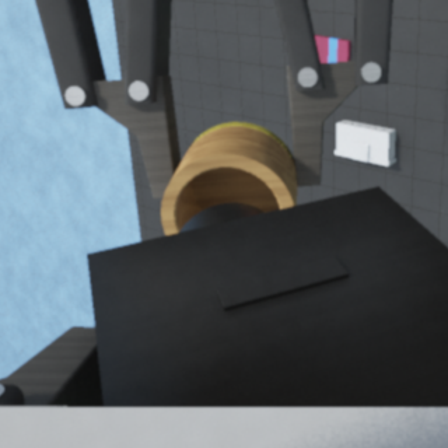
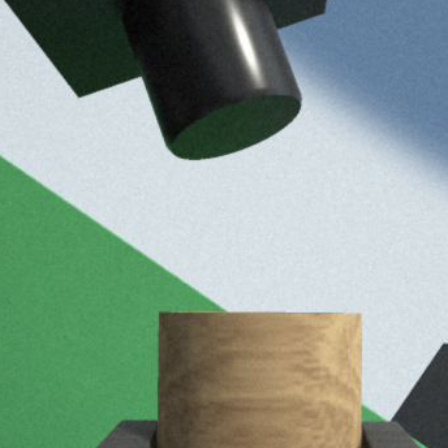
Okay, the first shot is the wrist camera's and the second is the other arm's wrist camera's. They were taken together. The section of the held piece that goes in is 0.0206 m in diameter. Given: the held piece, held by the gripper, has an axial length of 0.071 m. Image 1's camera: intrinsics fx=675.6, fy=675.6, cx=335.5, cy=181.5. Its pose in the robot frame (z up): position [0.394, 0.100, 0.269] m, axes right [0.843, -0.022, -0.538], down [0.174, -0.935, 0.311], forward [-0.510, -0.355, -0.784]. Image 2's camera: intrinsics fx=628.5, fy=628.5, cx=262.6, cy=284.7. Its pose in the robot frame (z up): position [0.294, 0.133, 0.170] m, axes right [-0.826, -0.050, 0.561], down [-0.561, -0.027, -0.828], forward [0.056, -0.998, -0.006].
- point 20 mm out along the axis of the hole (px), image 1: [215, 259]

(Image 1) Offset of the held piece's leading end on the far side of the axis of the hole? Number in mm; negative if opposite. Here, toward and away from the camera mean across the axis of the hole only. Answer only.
-5.6

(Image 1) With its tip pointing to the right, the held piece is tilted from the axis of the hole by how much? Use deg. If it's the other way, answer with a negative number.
-20

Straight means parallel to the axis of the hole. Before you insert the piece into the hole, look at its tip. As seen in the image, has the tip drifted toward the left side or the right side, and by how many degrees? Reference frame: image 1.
The left side, 20 degrees
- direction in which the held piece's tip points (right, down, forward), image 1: [-0.37, -0.37, 0.85]
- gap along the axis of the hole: 26.1 mm
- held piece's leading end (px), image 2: [236, 129]
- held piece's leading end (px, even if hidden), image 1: [226, 251]
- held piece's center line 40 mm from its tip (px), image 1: [294, 386]
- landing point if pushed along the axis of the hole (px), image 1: [241, 197]
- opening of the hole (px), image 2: [260, 312]
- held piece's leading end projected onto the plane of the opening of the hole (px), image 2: [235, 312]
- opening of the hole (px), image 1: [228, 217]
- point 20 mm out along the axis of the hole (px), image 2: [261, 179]

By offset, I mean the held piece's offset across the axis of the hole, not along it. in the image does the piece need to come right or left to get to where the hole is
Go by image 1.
left
